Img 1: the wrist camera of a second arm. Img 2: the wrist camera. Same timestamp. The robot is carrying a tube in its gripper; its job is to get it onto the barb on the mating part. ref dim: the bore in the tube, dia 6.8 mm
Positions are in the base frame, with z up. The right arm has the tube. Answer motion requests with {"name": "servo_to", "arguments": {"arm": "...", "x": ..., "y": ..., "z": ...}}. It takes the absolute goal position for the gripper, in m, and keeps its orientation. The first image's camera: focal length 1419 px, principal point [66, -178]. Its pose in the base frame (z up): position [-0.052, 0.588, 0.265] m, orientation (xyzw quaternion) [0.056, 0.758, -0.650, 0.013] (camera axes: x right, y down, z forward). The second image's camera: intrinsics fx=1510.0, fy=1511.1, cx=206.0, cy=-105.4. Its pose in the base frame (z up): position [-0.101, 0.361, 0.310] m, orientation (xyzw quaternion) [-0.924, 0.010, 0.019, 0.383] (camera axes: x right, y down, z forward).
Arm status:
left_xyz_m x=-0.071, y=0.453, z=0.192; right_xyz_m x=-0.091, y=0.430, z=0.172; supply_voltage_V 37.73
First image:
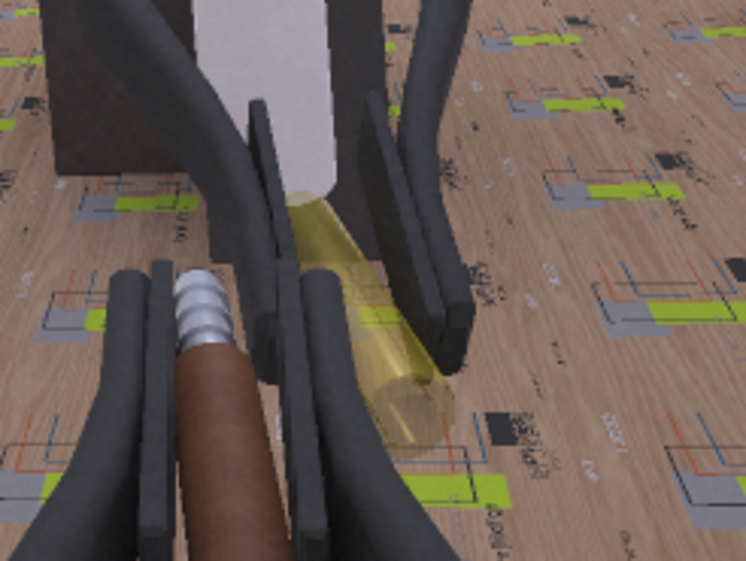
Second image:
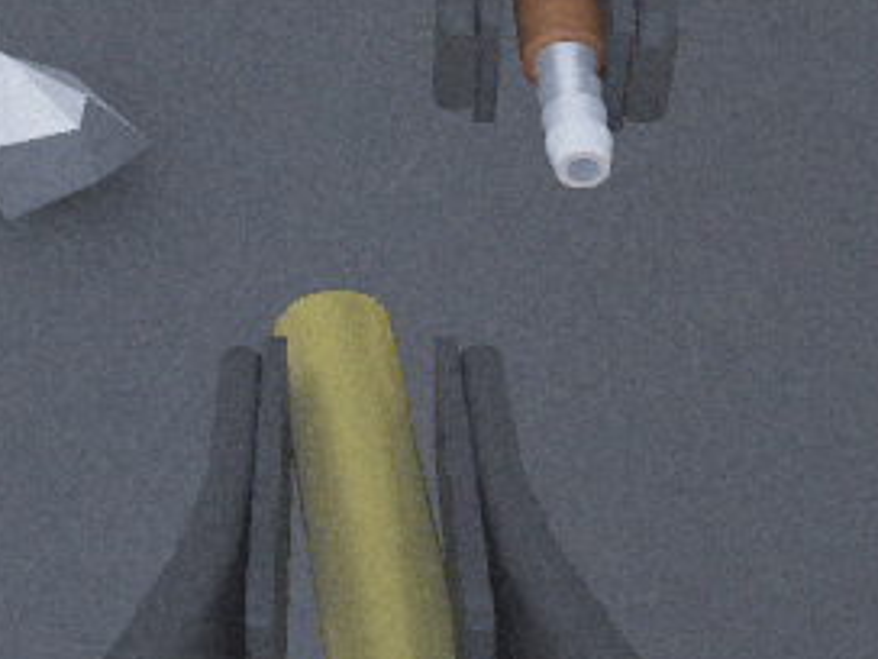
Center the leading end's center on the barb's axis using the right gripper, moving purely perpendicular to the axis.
{"name": "servo_to", "arguments": {"arm": "right", "x": -0.067, "y": 0.431, "z": 0.193}}

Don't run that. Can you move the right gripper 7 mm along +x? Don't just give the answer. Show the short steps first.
Now at x=-0.091, y=0.430, z=0.172
Move by x=0.007, y=0.000, z=0.000
x: -0.091 + 0.007 = -0.084
y: 0.430 + 0.000 = 0.430
z: 0.172 + 0.000 = 0.172
Answer: {"name": "servo_to", "arguments": {"arm": "right", "x": -0.084, "y": 0.430, "z": 0.172}}
